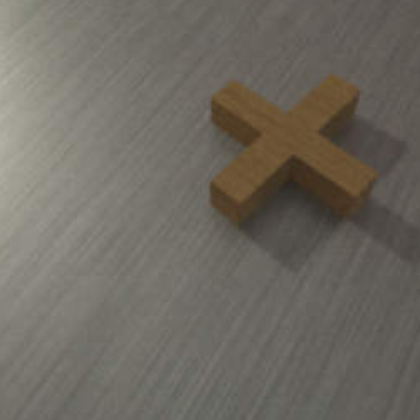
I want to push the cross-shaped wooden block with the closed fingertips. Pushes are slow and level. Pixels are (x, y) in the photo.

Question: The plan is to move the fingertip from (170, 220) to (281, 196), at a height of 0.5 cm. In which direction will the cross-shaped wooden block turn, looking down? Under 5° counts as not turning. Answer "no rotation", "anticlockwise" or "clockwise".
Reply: anticlockwise

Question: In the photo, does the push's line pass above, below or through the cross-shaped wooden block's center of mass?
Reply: Below it

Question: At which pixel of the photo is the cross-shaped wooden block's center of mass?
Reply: (287, 145)

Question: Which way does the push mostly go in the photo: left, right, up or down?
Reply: right
